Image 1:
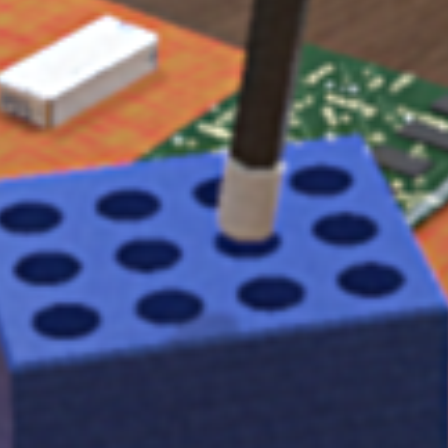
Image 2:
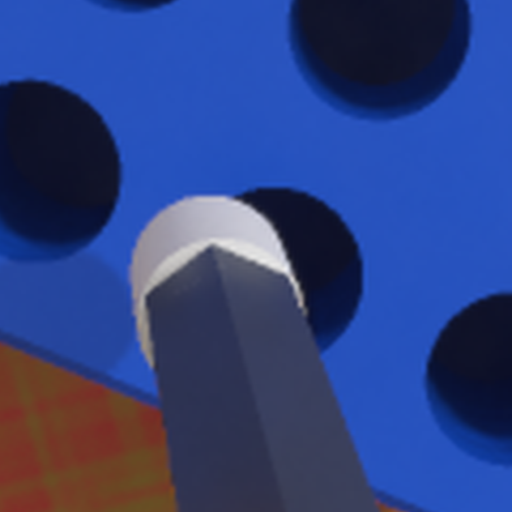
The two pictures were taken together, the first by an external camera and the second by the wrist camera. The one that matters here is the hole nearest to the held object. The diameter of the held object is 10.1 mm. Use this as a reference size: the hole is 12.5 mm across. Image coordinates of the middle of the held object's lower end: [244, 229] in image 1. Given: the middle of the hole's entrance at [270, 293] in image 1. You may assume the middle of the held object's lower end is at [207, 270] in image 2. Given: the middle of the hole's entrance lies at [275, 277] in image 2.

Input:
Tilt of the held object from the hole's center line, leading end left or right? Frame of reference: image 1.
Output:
left

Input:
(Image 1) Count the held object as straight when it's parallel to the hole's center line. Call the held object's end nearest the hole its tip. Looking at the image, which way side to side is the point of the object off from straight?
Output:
Left

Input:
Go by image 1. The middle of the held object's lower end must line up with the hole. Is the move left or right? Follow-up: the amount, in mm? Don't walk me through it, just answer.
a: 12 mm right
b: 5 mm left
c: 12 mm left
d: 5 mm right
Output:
d

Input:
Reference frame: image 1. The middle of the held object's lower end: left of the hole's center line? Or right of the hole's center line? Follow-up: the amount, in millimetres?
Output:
5 mm left

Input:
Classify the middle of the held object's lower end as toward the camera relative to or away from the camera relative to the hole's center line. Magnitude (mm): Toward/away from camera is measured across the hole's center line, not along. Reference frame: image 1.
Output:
0 mm

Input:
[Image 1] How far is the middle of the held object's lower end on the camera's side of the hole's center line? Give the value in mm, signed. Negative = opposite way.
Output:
0
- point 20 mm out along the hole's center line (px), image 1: [270, 195]
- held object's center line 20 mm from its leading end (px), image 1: [260, 130]
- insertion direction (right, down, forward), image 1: [-0.02, 0.91, 0.42]
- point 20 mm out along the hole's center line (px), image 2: [264, 322]
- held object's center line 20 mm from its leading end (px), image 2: [228, 349]
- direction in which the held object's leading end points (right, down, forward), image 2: [-0.09, -0.42, 0.90]
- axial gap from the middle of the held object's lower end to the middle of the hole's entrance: 13 mm
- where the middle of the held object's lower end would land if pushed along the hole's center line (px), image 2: [218, 243]
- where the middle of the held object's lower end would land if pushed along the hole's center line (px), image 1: [245, 295]

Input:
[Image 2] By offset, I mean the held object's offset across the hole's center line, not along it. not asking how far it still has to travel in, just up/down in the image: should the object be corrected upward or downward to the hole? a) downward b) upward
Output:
a
